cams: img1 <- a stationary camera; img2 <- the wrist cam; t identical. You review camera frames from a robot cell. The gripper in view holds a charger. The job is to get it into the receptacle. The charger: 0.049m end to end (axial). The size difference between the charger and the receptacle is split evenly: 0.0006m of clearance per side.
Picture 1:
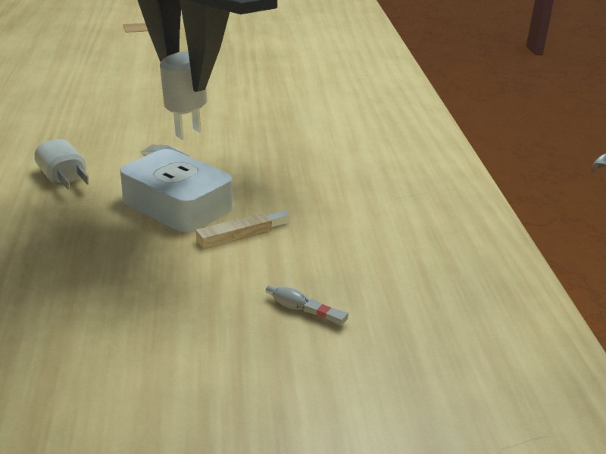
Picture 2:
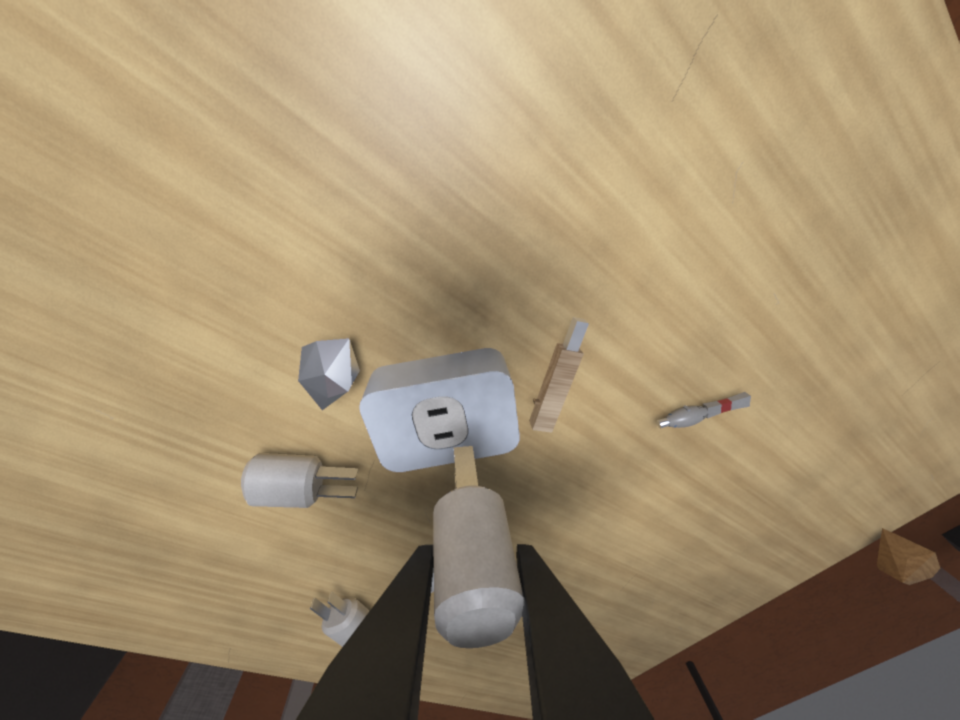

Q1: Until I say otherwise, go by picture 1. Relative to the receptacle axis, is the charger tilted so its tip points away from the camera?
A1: Yes
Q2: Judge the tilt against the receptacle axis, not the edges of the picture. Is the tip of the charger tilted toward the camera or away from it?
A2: away
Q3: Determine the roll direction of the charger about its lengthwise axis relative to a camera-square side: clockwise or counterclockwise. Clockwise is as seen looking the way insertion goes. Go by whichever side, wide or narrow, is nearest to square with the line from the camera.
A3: Counterclockwise
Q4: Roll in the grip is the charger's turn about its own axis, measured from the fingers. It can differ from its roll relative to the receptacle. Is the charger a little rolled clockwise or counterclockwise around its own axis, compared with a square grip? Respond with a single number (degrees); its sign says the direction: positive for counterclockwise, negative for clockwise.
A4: -1
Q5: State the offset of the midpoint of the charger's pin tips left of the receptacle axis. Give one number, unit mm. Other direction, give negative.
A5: -8.6
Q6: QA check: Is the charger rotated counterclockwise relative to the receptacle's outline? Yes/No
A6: No
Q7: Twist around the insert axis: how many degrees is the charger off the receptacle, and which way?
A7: 9°, clockwise
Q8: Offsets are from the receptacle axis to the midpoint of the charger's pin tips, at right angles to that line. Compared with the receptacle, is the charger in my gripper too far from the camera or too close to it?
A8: It's too close to the camera.
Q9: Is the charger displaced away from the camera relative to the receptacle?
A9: No
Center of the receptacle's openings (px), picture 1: (175, 172)
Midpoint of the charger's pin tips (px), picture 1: (188, 134)
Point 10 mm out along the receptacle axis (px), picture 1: (175, 157)
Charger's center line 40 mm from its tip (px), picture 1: (183, 72)
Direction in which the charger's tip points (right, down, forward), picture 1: [-0.01, 0.81, 0.58]
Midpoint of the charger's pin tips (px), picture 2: (463, 460)
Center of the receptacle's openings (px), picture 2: (440, 424)
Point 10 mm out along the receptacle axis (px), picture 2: (440, 439)
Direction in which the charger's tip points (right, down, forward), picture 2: [-0.12, -0.53, 0.84]
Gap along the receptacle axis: 27.1 mm
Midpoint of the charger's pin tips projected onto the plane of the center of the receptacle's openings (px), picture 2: (460, 413)
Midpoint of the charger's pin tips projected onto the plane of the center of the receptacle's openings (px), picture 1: (190, 174)
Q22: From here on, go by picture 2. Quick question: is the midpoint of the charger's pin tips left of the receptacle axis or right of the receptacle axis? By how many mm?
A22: Right, 8.1 mm
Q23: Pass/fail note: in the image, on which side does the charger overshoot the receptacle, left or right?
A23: Right
